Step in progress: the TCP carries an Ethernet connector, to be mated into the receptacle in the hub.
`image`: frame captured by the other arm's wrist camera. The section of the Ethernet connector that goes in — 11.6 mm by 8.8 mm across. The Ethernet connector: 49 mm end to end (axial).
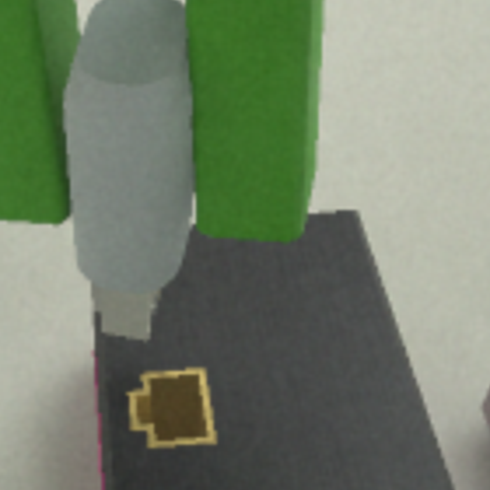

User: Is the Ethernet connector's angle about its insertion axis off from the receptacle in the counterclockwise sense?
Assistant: No.
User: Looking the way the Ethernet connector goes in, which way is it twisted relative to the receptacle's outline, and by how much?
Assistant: Clockwise, 17°
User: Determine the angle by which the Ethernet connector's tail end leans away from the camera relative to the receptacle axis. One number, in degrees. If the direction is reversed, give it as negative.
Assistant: -13
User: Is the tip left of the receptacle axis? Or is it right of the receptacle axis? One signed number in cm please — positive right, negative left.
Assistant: -0.53
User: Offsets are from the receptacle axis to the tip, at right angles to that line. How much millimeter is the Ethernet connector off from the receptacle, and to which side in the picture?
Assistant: 5.3 mm to the left
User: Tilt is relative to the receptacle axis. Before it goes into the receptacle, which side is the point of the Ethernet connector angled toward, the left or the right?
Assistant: It's angled toward the left.
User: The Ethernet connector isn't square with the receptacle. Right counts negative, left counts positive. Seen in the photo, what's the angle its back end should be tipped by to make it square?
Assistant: 3°
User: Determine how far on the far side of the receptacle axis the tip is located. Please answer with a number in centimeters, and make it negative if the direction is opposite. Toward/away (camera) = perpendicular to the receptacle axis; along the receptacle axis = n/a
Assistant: +1.21
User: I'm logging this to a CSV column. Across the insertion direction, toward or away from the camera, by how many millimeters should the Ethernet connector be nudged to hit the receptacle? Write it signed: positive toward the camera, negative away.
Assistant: 12.1
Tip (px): [133, 304]
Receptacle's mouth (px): [177, 407]
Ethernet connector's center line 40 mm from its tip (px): [133, 99]
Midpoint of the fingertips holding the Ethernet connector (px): [145, 200]
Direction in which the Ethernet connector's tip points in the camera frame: [0.06, 0.51, 0.86]
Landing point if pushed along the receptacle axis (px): [137, 349]
